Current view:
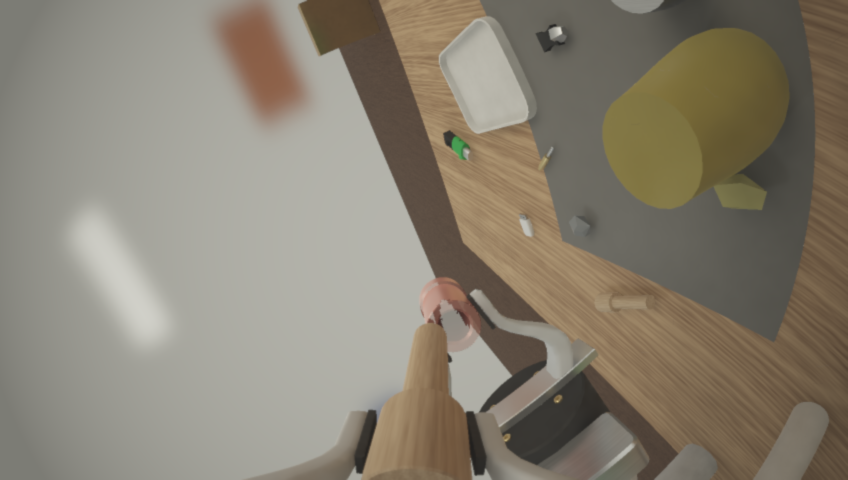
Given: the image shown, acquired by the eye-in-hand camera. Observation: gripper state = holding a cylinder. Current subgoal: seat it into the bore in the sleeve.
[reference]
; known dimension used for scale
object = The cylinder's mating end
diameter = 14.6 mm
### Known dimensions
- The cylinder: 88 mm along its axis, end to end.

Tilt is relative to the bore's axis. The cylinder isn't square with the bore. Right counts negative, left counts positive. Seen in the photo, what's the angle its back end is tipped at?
6.5°
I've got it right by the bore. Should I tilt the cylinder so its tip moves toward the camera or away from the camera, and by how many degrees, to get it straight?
Tip away from the camera, 2.3°
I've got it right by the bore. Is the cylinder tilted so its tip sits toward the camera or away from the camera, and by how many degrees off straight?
Tip toward the camera, 2.3°
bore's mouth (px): (454, 327)
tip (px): (430, 338)
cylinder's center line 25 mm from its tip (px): (428, 365)
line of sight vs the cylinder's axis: 24.1 deg
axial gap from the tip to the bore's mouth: 8.8 mm
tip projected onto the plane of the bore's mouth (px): (429, 331)
